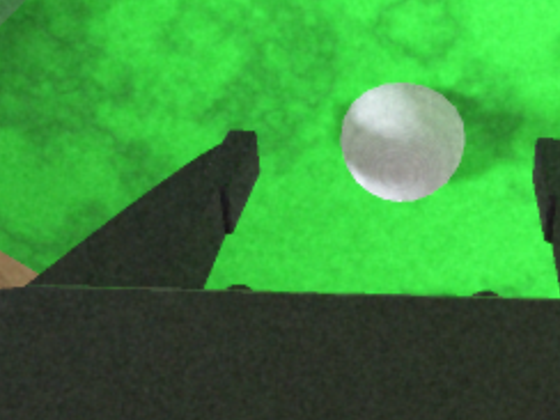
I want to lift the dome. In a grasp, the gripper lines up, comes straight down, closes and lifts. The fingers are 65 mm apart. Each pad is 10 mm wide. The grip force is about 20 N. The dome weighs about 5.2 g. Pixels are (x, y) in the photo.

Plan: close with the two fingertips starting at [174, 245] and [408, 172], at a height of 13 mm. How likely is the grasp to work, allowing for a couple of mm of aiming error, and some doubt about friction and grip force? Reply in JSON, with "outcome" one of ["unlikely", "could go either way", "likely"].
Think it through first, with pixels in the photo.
Way in: a finger hits the dome at [405, 173].
Answer: {"outcome": "unlikely"}
